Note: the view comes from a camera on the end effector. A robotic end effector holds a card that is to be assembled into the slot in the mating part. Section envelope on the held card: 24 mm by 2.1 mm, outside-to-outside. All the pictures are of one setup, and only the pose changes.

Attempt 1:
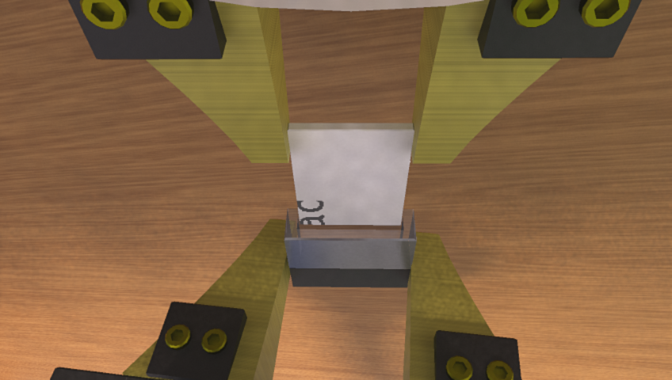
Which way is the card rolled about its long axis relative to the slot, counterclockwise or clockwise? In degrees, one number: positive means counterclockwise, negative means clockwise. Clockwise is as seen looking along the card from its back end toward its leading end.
0.0
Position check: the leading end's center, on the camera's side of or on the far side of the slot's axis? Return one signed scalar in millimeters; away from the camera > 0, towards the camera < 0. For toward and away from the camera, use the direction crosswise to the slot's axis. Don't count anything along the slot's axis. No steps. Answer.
0.0
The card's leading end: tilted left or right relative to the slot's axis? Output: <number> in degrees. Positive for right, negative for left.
0.0
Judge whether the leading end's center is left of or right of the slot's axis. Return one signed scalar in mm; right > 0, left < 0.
0.0
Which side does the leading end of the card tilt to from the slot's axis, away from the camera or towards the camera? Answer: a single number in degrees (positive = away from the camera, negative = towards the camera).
0.0
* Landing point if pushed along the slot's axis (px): [350, 223]
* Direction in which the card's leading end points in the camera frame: [0.02, 0.62, 0.79]

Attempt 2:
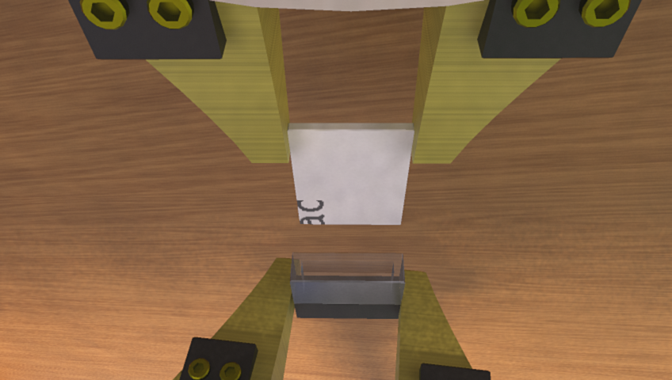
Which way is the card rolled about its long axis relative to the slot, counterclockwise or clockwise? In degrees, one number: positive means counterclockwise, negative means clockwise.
0.0
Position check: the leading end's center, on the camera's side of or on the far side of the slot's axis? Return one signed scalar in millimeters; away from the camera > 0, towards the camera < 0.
-0.2
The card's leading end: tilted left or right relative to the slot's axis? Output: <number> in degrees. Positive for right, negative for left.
0.0
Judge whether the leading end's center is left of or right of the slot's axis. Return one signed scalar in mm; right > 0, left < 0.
0.7
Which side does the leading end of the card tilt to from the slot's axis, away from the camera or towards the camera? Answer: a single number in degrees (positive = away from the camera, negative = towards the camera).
-0.1
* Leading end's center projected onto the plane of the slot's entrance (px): [350, 267]
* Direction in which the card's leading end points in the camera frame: [0.02, 0.61, 0.79]

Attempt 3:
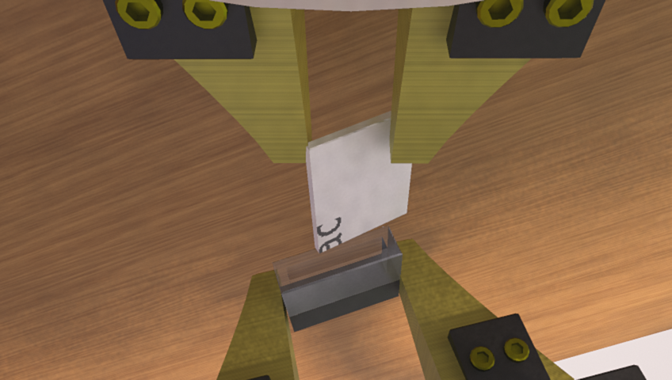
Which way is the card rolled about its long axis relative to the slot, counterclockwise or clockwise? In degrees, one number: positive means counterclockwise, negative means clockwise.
10.7
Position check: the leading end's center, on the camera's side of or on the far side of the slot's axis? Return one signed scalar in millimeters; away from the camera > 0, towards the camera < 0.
1.8
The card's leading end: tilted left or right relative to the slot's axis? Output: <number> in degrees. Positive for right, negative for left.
-1.9
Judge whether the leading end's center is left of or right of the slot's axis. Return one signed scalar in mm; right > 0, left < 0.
6.6
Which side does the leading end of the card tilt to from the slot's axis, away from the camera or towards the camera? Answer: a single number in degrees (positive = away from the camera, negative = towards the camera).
-6.2
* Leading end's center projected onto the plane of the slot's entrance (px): [362, 249]
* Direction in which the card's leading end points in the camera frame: [0.03, 0.69, 0.73]

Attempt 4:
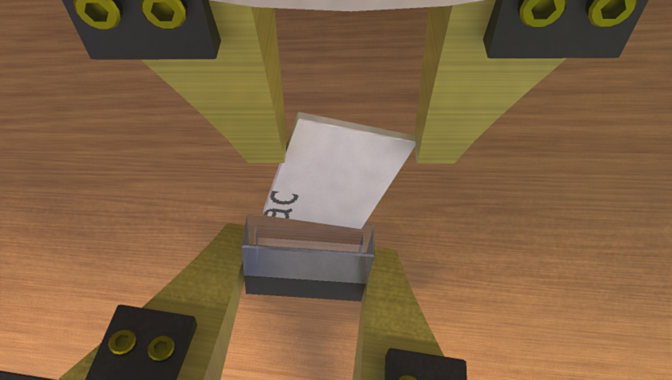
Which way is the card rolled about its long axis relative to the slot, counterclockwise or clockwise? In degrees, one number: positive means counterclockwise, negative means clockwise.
4.0
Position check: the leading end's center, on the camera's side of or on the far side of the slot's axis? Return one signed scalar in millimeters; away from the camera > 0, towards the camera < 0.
2.7
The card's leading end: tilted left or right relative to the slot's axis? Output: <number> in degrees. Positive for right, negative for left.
-12.3
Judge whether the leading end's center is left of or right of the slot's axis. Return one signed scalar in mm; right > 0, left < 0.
0.4
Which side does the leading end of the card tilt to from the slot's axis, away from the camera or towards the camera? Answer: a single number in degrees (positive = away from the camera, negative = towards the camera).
-0.9
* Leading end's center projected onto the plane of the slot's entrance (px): [312, 225]
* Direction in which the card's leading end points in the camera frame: [-0.31, 0.59, 0.75]

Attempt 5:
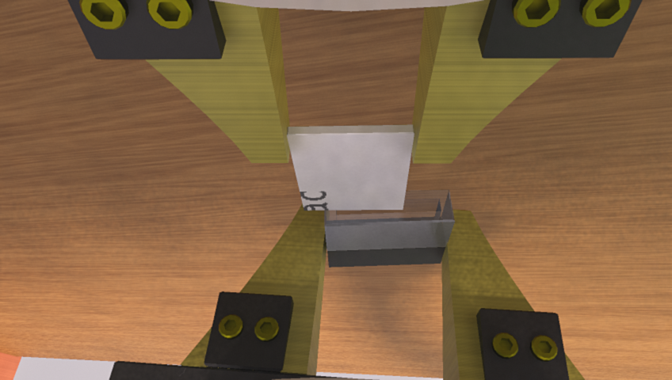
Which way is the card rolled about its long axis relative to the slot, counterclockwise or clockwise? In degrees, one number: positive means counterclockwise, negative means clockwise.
-2.4
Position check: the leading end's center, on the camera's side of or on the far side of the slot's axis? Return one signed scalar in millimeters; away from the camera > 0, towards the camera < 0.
-0.8
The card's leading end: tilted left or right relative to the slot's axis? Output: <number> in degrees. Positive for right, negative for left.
0.7
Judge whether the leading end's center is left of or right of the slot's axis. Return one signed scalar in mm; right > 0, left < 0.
-8.5
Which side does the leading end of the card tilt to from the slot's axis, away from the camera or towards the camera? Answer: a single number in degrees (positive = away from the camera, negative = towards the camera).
4.2
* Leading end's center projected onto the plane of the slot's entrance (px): [353, 207]
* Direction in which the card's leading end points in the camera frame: [0.05, 0.48, 0.87]

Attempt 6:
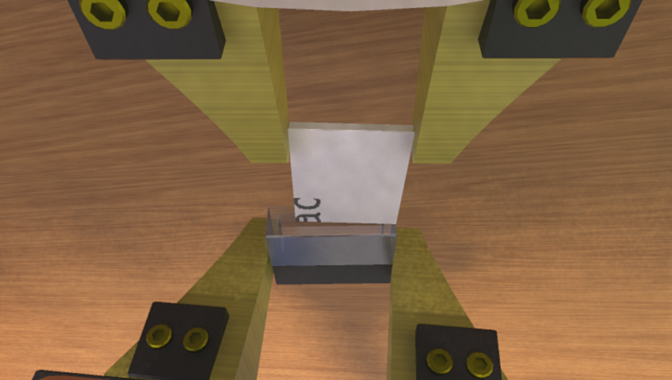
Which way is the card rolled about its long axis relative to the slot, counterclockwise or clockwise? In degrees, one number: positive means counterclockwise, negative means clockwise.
-1.5
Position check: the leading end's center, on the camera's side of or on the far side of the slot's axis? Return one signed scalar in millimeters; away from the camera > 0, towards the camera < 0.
-0.4
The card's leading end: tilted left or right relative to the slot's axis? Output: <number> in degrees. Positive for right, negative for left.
-2.0
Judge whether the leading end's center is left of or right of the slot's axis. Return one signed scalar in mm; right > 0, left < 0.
3.6
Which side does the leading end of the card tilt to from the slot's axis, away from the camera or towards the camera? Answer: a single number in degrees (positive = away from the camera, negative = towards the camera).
1.4
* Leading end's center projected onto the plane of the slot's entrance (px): [345, 220]
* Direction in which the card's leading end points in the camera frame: [-0.02, 0.60, 0.80]

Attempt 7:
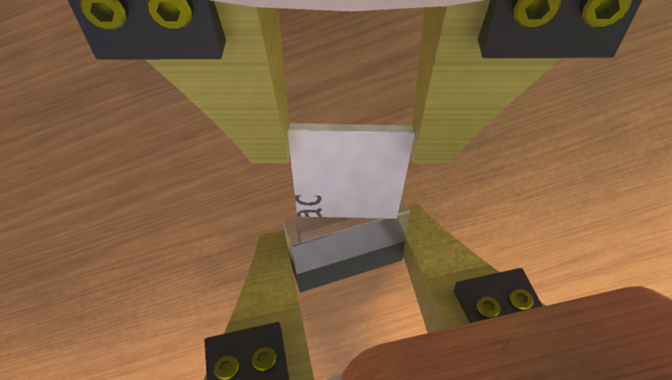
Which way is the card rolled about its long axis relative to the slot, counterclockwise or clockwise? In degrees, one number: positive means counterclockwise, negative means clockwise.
-20.0
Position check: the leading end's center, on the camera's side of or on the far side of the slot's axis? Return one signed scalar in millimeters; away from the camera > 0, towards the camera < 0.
-3.6
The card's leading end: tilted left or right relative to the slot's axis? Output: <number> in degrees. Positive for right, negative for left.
-1.7
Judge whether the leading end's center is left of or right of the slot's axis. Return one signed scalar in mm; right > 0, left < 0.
0.3
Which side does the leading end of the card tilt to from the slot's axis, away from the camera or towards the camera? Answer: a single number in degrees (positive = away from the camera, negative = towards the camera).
5.5
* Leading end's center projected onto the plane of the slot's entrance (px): [347, 225]
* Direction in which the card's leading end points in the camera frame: [-0.01, 0.55, 0.83]

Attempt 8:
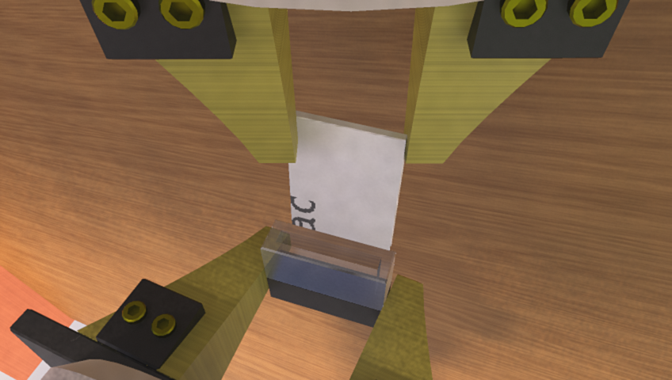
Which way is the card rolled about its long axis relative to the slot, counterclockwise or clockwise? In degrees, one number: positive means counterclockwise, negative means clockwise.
-0.4
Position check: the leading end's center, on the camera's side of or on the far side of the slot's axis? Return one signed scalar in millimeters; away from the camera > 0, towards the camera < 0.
1.4
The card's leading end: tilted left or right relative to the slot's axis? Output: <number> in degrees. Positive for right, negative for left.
-1.9
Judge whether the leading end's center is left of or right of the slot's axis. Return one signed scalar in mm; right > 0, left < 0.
3.2
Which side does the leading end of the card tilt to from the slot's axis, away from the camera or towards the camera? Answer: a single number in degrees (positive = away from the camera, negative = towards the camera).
-5.8
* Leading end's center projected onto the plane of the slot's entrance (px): [340, 244]
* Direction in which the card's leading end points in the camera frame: [-0.02, 0.72, 0.69]
